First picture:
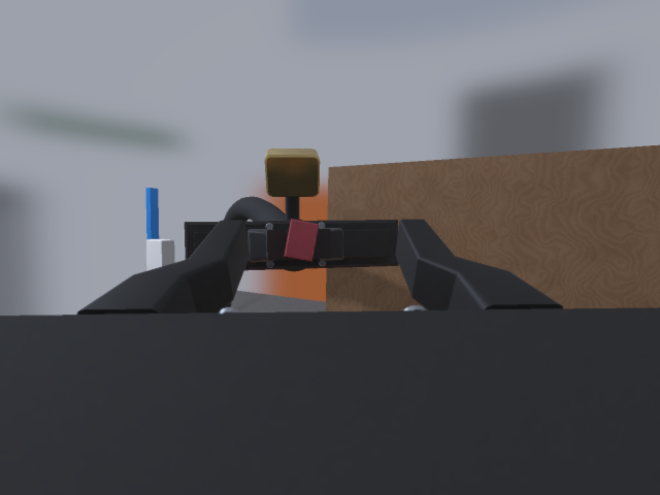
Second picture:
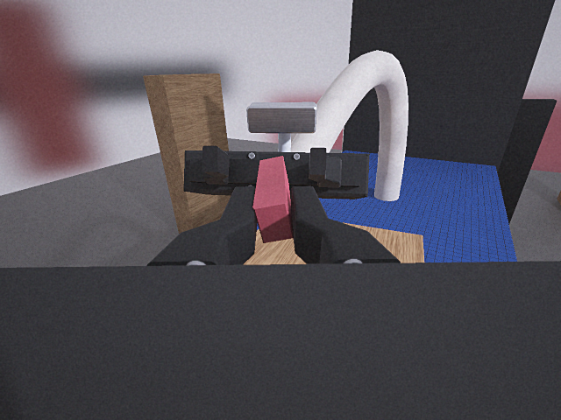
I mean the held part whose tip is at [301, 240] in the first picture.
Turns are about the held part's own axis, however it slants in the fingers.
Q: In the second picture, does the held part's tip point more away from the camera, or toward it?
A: away
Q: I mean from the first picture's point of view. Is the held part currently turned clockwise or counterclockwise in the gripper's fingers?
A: clockwise
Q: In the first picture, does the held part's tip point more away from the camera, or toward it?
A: toward
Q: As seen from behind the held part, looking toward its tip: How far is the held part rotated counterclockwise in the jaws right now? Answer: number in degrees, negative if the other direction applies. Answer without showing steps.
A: +12
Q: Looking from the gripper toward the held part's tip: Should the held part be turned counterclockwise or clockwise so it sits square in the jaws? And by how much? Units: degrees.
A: 12 degrees clockwise
